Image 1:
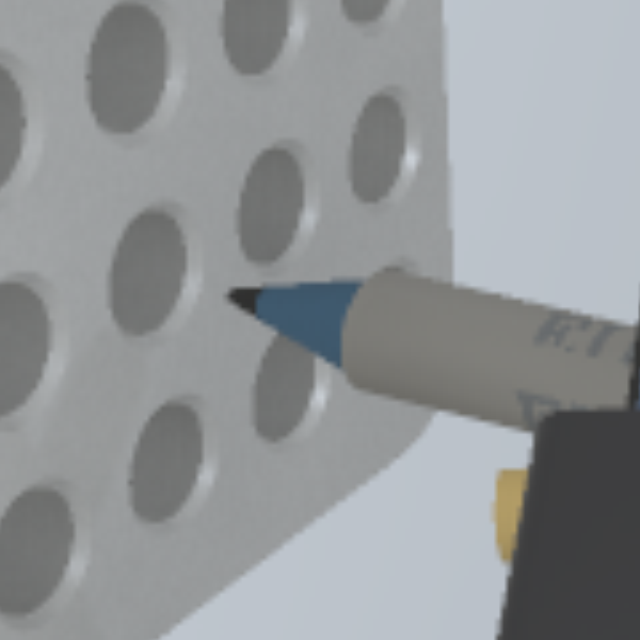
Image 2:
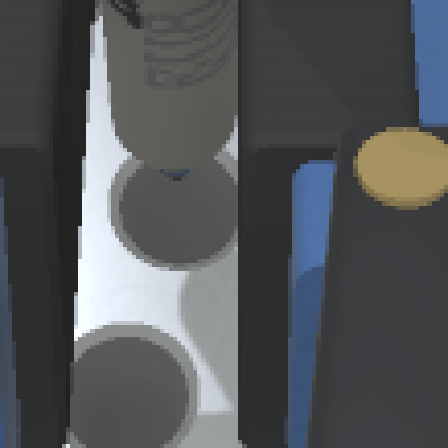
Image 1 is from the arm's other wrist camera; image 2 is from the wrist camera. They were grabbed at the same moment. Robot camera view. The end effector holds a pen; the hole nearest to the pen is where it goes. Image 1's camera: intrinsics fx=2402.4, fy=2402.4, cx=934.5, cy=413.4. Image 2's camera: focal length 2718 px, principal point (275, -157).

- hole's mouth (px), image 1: (157, 274)
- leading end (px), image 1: (230, 295)
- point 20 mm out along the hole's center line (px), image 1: (392, 322)
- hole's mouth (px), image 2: (180, 202)
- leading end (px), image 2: (176, 175)
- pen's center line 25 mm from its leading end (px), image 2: (171, 37)
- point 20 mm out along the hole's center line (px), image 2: (172, 93)
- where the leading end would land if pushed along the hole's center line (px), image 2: (179, 210)
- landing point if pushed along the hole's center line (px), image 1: (151, 279)
